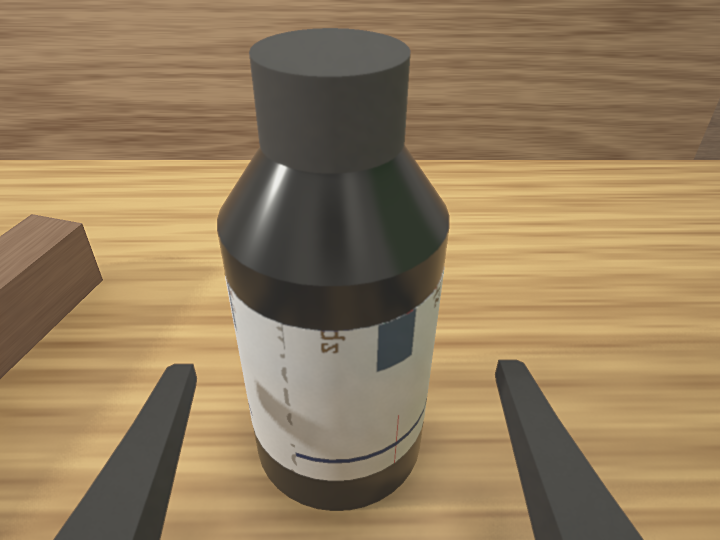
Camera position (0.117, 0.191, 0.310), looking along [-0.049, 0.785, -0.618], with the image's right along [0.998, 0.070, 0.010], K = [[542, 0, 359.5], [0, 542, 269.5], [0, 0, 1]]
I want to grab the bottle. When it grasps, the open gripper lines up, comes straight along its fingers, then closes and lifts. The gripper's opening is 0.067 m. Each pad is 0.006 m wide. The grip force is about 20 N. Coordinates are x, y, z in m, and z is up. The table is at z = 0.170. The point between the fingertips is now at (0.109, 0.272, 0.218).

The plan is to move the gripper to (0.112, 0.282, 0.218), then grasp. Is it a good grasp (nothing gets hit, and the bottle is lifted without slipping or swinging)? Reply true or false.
true

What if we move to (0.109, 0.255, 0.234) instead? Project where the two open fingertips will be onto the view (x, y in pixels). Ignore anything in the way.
(149, 378) and (523, 373)

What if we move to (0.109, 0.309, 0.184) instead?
(250, 351) and (464, 348)
